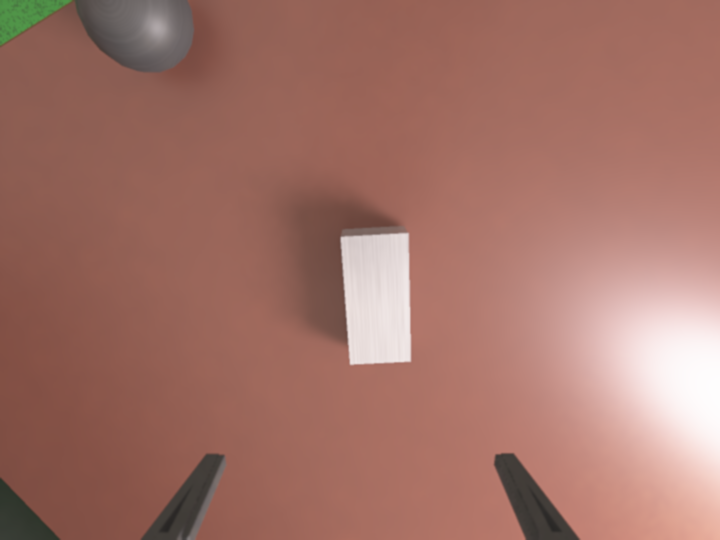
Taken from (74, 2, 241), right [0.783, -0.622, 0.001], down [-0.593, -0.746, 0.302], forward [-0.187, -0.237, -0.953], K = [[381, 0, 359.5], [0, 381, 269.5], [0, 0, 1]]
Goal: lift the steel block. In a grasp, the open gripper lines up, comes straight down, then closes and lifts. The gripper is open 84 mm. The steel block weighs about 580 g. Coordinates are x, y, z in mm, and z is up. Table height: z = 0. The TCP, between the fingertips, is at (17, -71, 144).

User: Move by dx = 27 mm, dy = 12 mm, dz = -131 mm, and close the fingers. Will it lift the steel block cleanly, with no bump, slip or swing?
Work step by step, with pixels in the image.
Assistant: Open fingertips: (313, 261) and (448, 261)
Their height above the table: 14 mm
Way in: clear.
The fingers overlap it by 8 mm from their tips.
Width at the pads: 39 mm
Once gripped, the pads press on it head-on.
Weight: about 580 g
Center of mass: (376, 295), 24 mm horizontally from the middle of where it's gripped
The pads can hold that.
Answer: Yes
